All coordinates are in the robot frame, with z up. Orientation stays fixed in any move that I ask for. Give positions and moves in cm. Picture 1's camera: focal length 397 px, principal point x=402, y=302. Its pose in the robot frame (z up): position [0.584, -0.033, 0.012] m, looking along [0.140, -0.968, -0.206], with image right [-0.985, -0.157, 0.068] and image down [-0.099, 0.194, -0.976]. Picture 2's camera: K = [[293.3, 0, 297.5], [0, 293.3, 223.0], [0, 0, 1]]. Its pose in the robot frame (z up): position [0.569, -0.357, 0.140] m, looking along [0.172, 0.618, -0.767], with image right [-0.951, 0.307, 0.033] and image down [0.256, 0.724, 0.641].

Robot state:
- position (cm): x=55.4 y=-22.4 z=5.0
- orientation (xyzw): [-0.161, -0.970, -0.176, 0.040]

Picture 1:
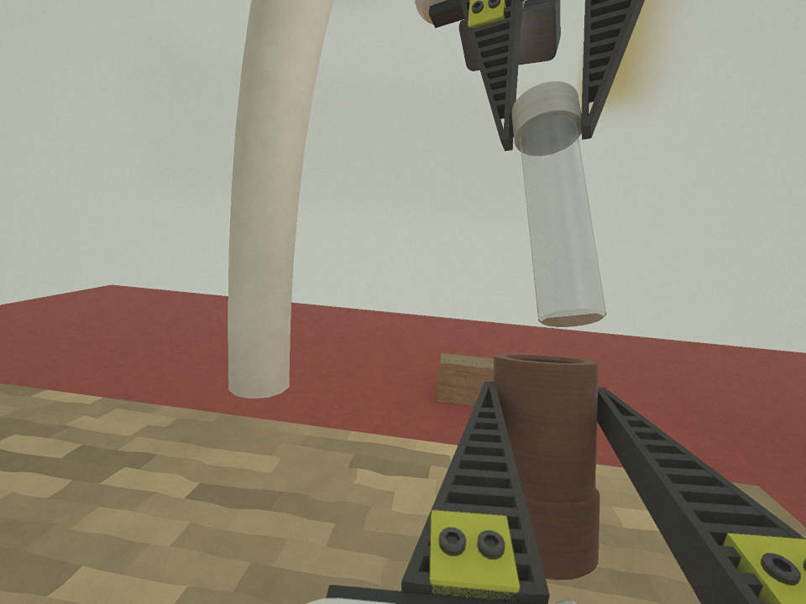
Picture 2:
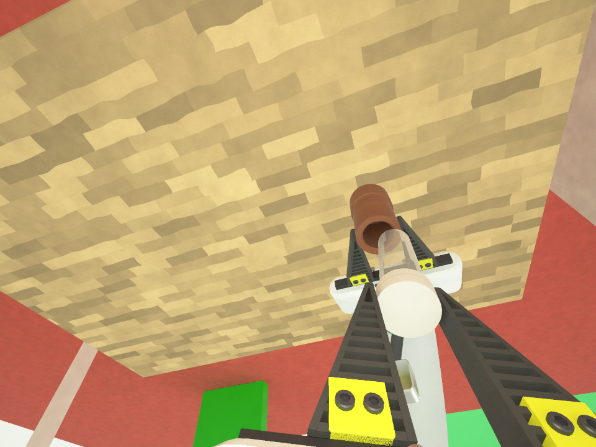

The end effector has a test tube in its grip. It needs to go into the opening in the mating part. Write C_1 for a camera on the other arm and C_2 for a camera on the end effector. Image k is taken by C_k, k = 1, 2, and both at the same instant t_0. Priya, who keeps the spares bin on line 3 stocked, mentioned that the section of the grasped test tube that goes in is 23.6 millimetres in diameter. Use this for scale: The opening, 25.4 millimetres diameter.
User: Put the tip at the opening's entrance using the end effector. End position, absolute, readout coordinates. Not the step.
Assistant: x=56.2 y=-22.1 z=3.5
